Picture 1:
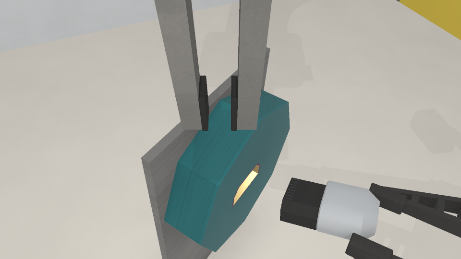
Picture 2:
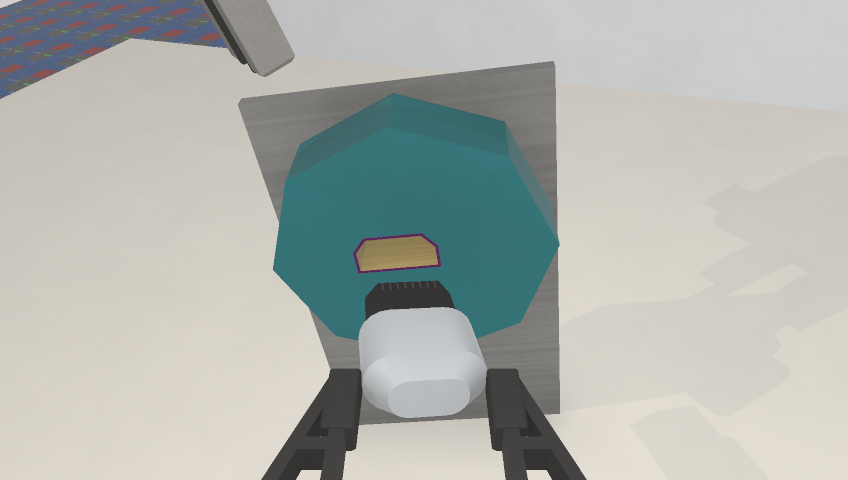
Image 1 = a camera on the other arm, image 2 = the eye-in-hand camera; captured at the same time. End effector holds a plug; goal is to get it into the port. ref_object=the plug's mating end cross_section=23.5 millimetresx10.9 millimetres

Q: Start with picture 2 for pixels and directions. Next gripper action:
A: Tilt the plug's rear end 8° to the left and 13° further from the camera, pivoting on its leading end. Twist it 10° anticlockwise, as seen from its rear end. Move the plug 5 mm to the left and 1 mm further from the camera. Then slide it straight in.
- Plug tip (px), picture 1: x=286, y=196
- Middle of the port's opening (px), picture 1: x=246, y=182
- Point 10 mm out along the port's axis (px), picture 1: x=264, y=192
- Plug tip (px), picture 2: x=407, y=298
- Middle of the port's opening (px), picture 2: x=396, y=253
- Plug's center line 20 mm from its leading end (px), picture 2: x=416, y=340
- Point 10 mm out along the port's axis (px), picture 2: x=393, y=275
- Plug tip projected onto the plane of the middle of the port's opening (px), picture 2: x=411, y=252
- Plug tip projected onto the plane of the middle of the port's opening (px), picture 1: x=251, y=176
